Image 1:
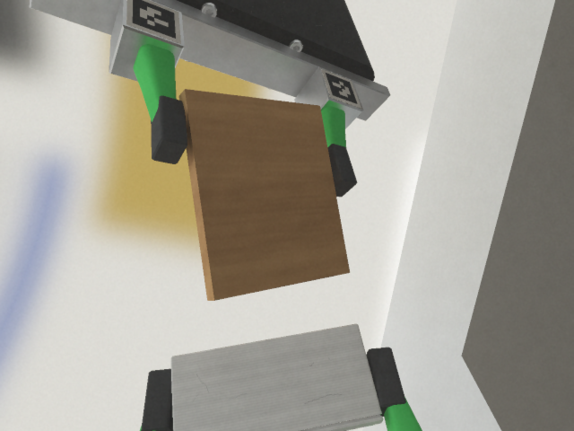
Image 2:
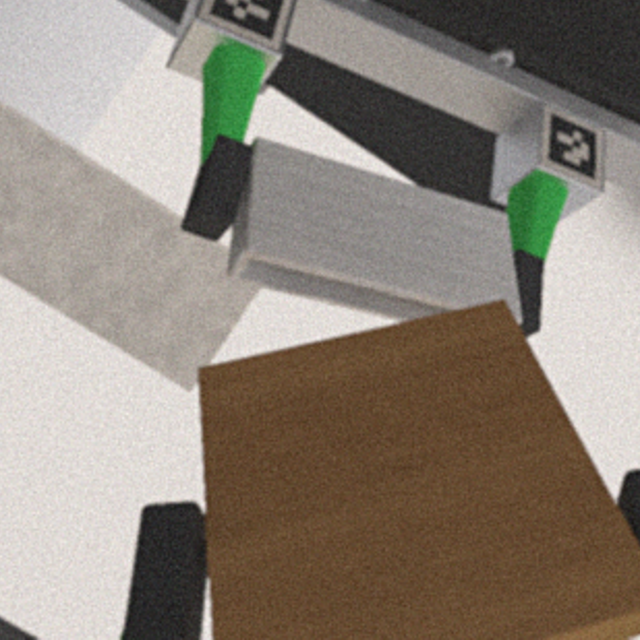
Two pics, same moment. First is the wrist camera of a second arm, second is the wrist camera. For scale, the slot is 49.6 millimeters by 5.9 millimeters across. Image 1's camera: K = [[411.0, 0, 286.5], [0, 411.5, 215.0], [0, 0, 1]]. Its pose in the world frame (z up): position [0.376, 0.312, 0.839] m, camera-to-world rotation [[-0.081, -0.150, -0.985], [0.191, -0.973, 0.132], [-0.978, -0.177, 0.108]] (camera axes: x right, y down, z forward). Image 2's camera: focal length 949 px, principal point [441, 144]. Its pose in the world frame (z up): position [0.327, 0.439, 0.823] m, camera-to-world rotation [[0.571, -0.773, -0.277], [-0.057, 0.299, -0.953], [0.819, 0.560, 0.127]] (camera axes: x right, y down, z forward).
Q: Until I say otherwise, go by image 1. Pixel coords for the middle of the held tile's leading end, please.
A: [286, 285]
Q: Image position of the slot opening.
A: [266, 342]
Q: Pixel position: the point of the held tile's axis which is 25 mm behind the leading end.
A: [272, 201]
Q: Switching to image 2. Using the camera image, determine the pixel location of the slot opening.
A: [381, 302]
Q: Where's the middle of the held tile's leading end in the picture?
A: [357, 342]
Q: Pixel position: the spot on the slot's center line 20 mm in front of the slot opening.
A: [384, 408]
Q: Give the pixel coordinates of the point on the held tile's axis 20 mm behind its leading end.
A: [383, 432]
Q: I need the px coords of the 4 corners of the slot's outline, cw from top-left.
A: [251, 258], [511, 324], [494, 340], [238, 277]
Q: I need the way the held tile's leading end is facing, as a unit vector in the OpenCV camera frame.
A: [-0.26, -0.44, 0.86]
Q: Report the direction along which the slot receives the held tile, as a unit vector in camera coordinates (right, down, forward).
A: [-0.07, -0.73, 0.68]
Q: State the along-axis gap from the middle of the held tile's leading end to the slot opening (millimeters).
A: 13.6
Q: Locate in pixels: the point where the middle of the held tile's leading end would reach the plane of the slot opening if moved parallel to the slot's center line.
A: [356, 270]
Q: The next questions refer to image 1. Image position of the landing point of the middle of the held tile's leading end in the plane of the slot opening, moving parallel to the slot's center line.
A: [294, 332]
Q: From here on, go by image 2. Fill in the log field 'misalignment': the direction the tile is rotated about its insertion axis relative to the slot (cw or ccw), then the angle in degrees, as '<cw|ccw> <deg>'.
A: ccw 30
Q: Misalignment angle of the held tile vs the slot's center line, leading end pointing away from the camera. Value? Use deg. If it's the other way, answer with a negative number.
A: 20
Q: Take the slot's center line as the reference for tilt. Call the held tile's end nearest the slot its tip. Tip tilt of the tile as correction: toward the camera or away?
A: As correction, the tip should be tilted 20° toward the camera.
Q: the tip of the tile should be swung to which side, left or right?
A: right
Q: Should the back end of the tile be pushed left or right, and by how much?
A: Left, 10°
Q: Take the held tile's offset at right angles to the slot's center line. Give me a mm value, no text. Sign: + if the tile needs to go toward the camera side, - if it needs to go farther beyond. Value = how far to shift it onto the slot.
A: -9.7
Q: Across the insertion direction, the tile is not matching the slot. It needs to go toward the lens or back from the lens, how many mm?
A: Back from the lens, 9.7 mm.
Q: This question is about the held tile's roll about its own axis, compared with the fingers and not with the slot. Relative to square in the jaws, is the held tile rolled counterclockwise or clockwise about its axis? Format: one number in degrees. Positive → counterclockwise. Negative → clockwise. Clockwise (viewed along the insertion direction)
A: 2
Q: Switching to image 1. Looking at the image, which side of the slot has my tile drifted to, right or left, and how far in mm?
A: Right, 8.3 mm
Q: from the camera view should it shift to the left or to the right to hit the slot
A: to the left
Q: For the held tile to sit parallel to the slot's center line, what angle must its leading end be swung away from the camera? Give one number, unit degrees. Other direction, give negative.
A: -23
